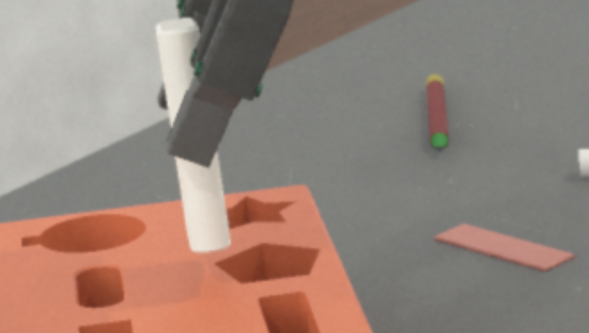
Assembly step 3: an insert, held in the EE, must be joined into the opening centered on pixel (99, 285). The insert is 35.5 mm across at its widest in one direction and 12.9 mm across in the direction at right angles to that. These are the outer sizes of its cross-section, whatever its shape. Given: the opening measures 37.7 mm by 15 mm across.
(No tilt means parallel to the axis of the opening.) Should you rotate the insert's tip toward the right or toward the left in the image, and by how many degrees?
Toward the left, 2°
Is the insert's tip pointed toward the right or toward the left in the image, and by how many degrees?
Toward the right, 2°
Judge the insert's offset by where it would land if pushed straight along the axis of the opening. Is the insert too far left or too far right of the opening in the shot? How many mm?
Right, 37.2 mm
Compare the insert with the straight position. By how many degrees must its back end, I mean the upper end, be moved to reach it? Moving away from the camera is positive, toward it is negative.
-9°
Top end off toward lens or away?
away
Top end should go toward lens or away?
toward
